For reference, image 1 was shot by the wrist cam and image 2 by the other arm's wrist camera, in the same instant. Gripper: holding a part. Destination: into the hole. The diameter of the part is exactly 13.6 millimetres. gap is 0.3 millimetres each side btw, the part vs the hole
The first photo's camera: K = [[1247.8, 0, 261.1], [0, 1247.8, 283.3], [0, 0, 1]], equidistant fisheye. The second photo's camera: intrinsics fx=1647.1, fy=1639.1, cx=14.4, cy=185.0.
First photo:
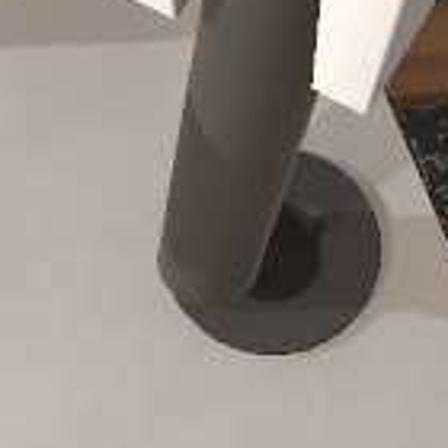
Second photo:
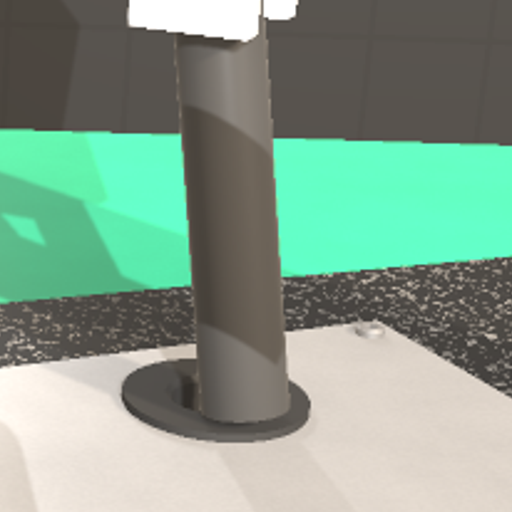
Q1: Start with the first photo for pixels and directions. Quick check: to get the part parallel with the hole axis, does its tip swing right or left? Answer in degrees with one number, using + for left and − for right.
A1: -8
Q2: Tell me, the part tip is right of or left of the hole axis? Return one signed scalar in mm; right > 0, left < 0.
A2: -8.8
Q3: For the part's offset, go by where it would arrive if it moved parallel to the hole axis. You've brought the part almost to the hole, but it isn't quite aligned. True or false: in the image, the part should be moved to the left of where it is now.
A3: False
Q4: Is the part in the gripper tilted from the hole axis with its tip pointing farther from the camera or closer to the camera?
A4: Closer
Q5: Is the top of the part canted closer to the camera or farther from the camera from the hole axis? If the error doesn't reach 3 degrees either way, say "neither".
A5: Farther
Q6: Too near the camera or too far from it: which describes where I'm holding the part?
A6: Too near the camera.
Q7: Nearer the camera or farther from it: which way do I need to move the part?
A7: Farther from it.
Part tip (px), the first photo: (207, 261)
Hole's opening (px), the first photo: (272, 246)
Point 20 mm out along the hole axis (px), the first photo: (275, 191)
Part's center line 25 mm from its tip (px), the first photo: (231, 169)
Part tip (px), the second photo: (245, 408)
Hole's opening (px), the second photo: (215, 394)
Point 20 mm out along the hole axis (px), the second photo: (226, 275)
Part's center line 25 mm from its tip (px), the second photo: (234, 250)
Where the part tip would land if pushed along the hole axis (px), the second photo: (244, 417)
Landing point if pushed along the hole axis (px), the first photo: (208, 265)
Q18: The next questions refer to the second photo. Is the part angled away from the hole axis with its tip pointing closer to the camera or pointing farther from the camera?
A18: Closer
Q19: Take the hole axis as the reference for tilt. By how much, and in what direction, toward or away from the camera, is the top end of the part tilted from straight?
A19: 6° away from the camera
